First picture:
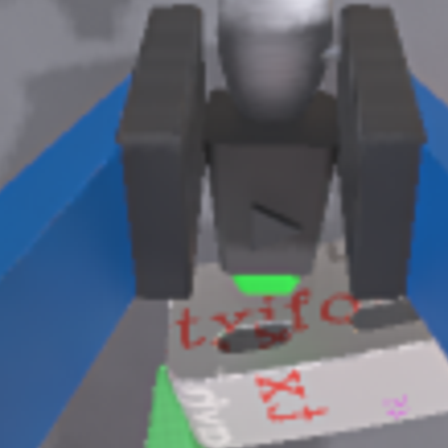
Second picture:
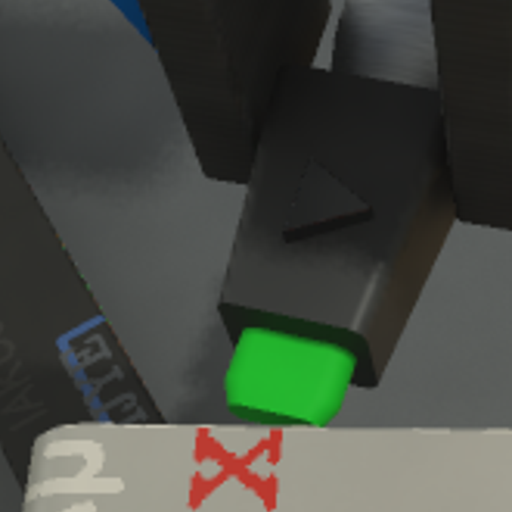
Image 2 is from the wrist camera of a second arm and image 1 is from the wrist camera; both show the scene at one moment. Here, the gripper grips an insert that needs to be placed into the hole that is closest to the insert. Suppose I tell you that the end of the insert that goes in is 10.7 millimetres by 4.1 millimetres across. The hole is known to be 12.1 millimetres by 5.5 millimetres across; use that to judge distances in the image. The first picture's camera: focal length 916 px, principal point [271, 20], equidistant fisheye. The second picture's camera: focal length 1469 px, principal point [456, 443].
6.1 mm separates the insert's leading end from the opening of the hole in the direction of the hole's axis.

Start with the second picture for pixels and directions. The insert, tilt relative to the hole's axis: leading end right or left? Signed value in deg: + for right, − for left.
-13
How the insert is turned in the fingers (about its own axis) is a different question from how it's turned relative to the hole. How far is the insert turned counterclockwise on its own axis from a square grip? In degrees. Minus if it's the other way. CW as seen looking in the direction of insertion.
0
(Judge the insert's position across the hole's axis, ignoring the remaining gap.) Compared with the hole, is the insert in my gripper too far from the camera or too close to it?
It's too far from the camera.
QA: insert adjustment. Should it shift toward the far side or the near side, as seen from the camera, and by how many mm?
Near side, 4 mm
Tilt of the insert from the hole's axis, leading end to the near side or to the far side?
Far side
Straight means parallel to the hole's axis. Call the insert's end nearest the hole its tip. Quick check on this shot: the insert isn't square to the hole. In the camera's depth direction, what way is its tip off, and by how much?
Away from the camera, 3°
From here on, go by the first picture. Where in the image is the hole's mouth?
[254, 337]
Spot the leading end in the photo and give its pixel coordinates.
[265, 287]
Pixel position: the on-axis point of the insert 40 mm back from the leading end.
[273, 62]
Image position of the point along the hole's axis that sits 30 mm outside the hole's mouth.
[207, 188]
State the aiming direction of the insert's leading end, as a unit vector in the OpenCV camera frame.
[-0.03, 0.90, 0.43]
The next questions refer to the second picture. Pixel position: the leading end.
[273, 419]
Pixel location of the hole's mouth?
[220, 463]
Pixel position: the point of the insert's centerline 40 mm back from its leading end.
[402, 57]
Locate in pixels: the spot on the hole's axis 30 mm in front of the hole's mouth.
[253, 159]
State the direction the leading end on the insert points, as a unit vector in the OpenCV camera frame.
[-0.27, 0.88, -0.39]
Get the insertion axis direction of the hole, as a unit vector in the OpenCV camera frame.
[-0.03, 0.91, -0.41]
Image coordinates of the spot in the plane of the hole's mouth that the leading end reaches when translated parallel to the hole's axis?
[267, 485]
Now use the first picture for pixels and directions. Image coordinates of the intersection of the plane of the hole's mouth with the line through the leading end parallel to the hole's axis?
[273, 314]
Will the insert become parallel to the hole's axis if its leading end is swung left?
No
